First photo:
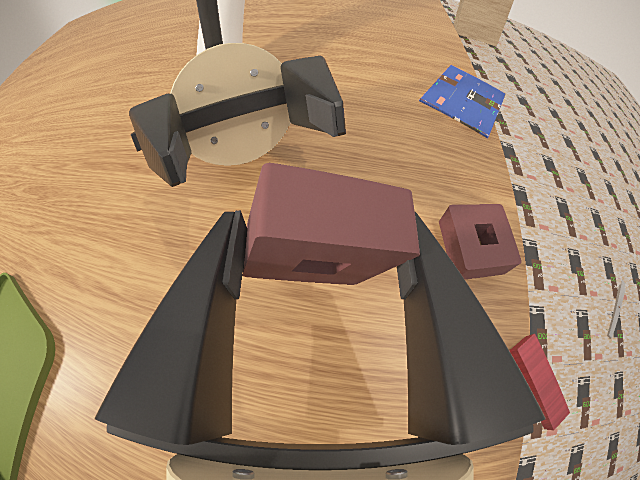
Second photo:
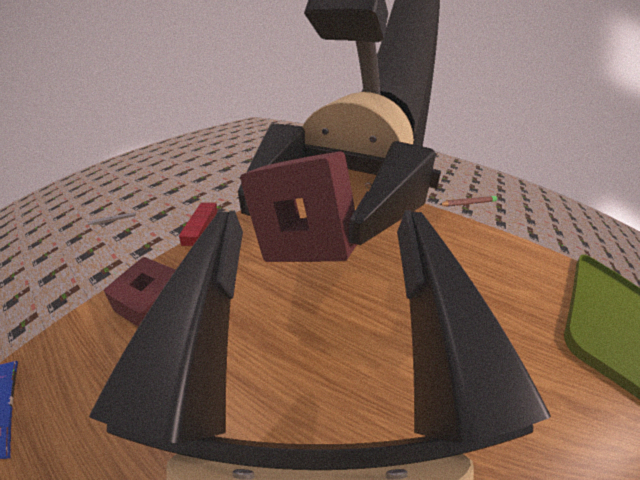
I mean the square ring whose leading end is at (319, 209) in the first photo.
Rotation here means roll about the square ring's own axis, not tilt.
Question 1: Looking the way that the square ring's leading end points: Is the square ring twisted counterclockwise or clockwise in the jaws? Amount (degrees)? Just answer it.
Clockwise, 19°

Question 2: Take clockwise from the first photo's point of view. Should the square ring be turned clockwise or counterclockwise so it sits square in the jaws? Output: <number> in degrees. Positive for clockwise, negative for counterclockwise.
-19

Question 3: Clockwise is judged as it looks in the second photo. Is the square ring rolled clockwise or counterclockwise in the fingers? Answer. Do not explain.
Counterclockwise
